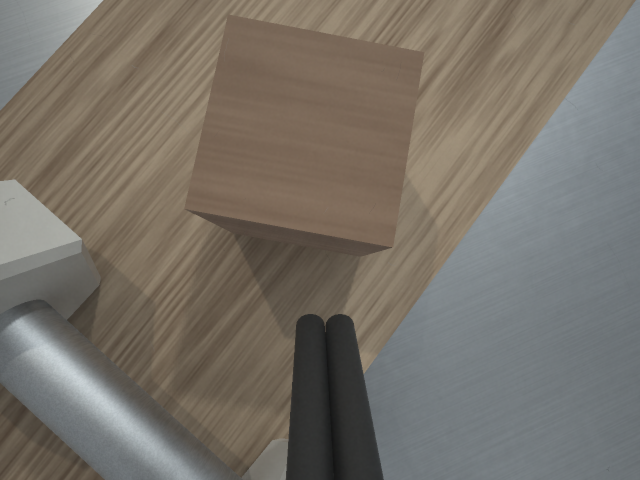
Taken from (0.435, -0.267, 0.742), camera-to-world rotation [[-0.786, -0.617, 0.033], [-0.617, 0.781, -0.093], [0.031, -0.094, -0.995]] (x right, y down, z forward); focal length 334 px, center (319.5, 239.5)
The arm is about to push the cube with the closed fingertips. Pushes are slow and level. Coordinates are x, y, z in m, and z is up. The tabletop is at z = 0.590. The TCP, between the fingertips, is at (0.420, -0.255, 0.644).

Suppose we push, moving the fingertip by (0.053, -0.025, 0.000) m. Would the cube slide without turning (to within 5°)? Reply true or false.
false
